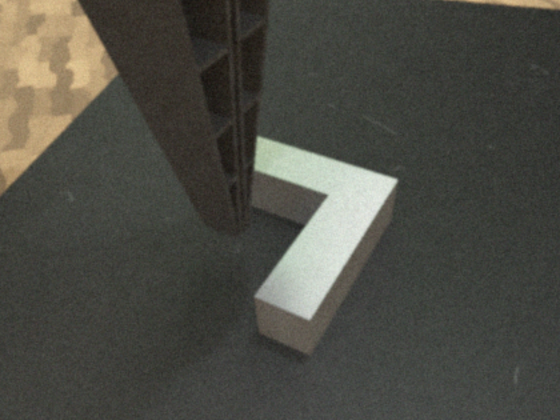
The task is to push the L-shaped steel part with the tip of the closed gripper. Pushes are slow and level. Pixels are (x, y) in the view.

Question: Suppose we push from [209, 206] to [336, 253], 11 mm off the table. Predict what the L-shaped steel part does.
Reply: It slides, and turns counterclockwise by about 10° (seen from above).
